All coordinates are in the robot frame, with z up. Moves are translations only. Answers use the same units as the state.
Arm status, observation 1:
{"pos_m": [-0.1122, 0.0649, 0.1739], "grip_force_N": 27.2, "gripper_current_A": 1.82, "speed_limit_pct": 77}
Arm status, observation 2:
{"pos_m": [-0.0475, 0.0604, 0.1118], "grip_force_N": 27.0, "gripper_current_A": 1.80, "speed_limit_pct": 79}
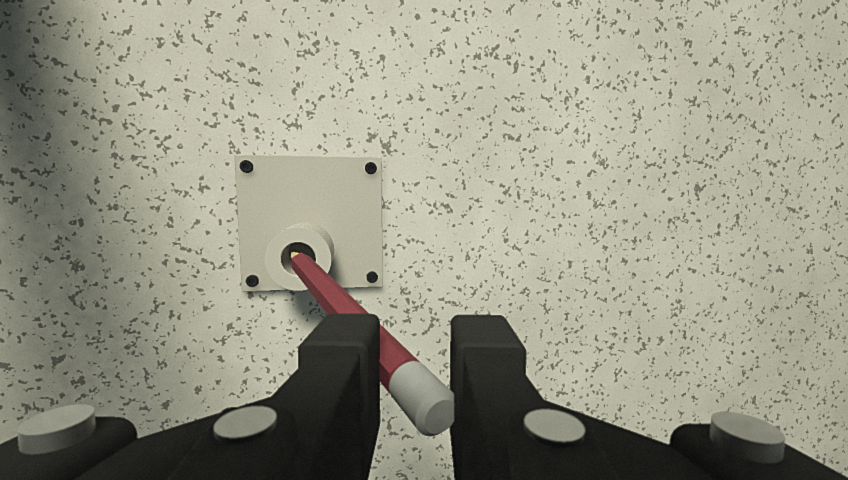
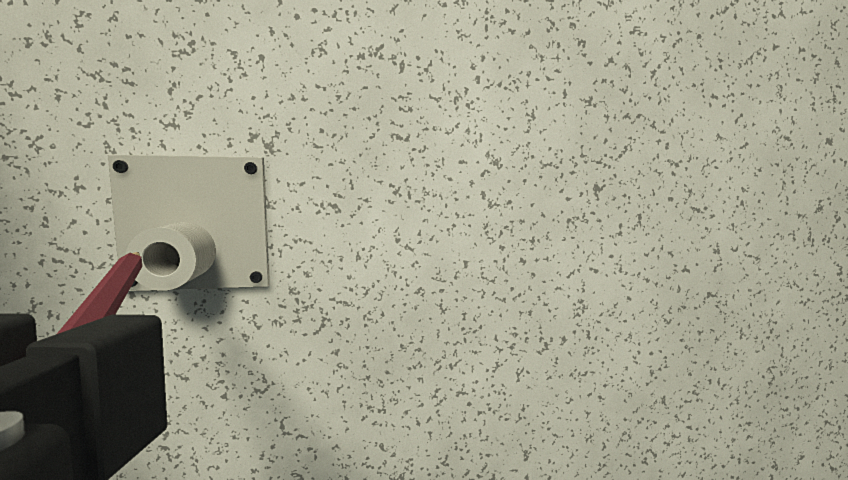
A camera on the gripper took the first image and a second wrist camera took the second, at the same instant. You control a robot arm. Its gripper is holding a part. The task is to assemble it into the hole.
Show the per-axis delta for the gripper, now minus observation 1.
[0.0647, -0.0045, -0.0621]
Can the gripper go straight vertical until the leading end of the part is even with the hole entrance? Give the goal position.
[-0.0475, 0.0604, 0.0929]
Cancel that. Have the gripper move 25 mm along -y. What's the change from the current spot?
[0.0000, -0.0250, 0.0000]
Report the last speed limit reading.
79%
